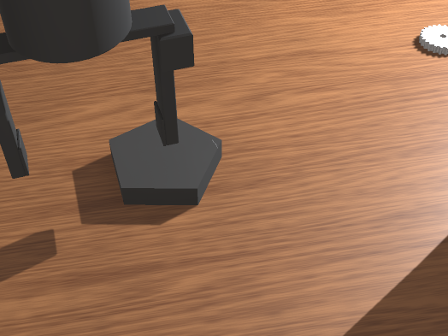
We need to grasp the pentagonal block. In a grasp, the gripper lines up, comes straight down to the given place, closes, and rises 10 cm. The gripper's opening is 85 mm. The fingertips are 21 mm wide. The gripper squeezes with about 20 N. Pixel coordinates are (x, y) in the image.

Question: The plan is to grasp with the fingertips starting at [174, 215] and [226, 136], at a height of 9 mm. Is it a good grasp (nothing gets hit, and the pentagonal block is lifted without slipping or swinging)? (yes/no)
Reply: yes
